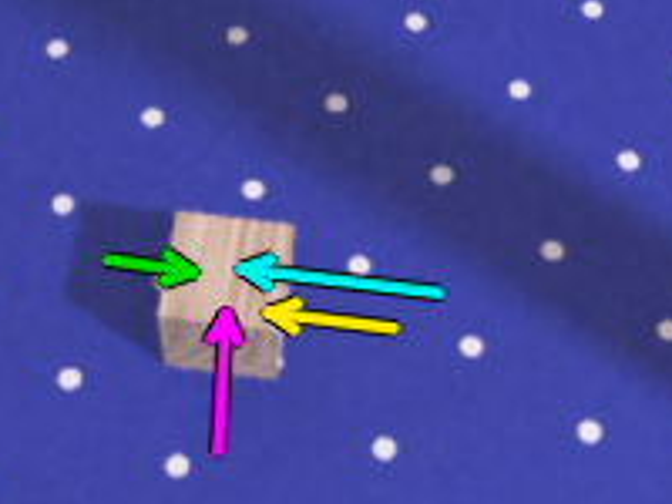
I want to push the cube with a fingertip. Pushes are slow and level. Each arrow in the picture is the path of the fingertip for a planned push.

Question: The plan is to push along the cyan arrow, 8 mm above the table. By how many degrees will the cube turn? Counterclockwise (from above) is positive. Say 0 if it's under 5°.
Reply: 43
